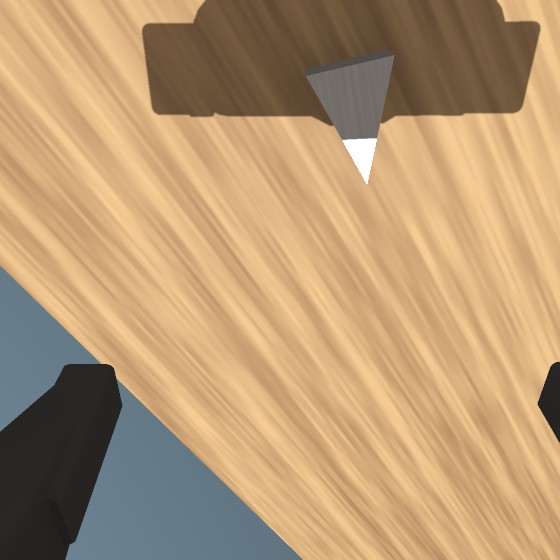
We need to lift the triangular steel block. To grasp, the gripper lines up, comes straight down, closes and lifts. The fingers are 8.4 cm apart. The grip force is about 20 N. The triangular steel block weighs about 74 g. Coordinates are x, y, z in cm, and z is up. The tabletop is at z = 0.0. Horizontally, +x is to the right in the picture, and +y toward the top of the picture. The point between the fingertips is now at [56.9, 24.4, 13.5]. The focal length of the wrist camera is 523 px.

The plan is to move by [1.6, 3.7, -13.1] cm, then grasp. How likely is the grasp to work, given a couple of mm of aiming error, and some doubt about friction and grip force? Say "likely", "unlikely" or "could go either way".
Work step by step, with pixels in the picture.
Open fingertips: [236, 67] and [461, 66]
Their height above the table: 0.4 cm
Way in: clear.
The fingers overlap it by 0.9 cm from their tips.
Width at the pads: 3.0 cm
Once gripped, the pads press on it head-on.
Weight: about 74 g
Center of mass: [354, 104], 1.3 cm horizontally from the middle of where it's gripped
The pads can hold that.
Answer: likely
